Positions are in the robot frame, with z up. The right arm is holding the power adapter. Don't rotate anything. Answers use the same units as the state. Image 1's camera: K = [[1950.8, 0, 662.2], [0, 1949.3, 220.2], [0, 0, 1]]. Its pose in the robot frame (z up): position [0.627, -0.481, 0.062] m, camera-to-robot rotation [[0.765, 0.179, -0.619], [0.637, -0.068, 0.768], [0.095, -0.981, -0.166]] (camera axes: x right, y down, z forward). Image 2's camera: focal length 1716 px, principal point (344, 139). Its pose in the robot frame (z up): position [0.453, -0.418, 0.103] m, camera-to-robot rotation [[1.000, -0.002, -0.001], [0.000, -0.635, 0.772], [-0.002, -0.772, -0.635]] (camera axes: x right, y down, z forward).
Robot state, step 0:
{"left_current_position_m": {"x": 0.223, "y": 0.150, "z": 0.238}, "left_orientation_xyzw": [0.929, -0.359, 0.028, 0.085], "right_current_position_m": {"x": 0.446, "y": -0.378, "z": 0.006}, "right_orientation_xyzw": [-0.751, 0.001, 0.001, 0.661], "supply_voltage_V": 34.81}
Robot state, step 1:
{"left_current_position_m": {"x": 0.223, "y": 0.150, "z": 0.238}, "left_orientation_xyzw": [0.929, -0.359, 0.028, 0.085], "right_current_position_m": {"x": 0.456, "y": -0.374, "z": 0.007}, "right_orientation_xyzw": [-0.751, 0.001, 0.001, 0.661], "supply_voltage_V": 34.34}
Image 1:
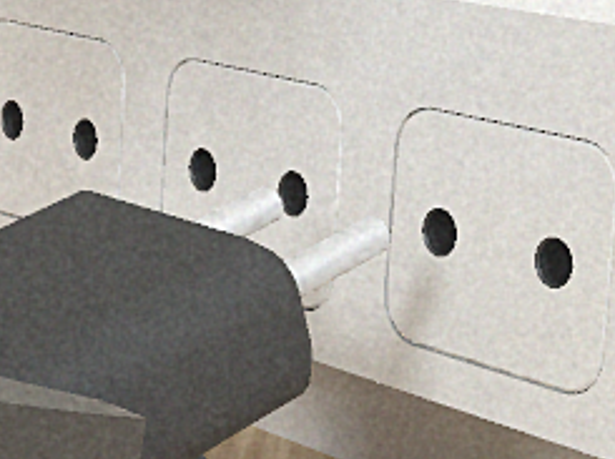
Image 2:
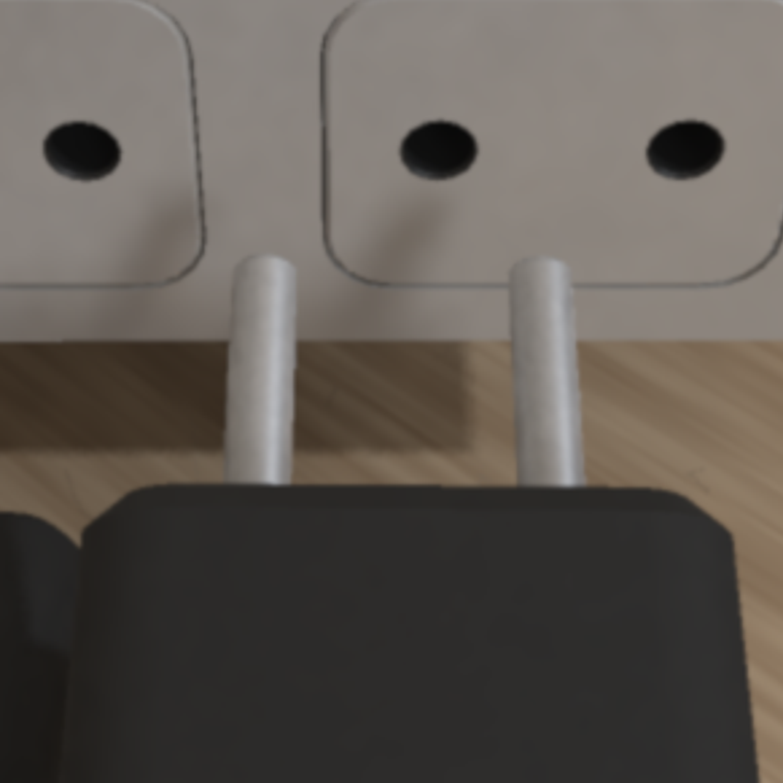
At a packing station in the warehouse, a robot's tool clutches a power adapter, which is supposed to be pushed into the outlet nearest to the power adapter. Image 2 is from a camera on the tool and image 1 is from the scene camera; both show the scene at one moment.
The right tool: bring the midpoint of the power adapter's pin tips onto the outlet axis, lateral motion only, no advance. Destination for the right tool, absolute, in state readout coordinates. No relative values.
{"x": 0.469, "y": -0.374, "z": 0.005}
